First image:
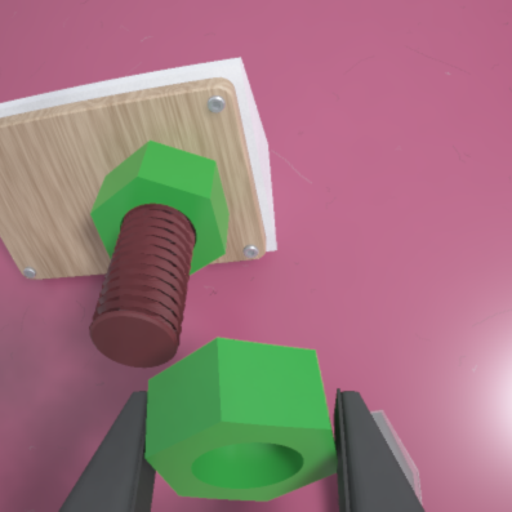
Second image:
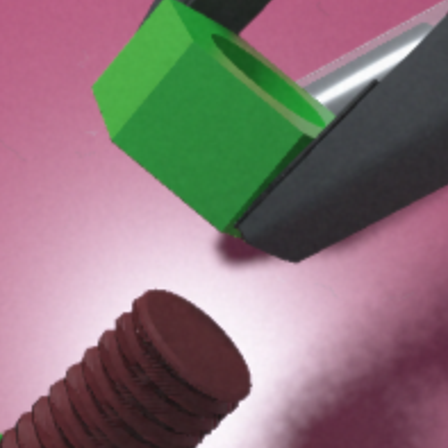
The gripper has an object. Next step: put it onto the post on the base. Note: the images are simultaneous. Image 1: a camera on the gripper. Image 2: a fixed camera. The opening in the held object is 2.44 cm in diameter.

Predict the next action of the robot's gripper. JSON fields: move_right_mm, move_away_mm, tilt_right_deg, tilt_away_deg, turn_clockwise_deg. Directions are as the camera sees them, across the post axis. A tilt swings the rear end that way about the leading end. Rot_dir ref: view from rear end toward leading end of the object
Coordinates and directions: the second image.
{"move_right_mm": 19.9, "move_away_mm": -20.0, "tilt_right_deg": 4, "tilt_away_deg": -4, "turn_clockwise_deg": 0}
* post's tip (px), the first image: (133, 343)
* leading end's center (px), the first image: (241, 390)
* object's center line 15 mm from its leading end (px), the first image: (245, 446)
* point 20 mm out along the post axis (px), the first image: (119, 409)
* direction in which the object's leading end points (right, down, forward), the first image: [-0.08, -0.61, 0.79]
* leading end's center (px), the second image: (191, 173)
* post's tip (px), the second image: (199, 340)
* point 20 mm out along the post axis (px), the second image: (287, 252)
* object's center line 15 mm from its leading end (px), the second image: (248, 105)
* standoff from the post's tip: 12.4 mm
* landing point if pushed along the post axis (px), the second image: (142, 224)
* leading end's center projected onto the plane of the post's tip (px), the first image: (243, 349)

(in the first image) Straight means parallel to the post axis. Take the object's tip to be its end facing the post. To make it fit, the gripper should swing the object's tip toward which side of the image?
Right

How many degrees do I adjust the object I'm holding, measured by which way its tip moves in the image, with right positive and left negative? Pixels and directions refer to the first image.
6°

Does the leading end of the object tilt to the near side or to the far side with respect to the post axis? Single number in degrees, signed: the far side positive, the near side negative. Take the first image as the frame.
1
